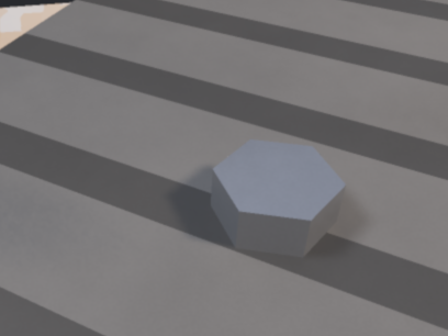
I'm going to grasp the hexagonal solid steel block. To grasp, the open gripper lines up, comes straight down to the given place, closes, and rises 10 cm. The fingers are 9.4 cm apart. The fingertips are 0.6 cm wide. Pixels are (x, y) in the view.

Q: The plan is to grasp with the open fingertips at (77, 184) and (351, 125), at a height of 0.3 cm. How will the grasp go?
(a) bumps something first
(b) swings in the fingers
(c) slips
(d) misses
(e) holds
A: d
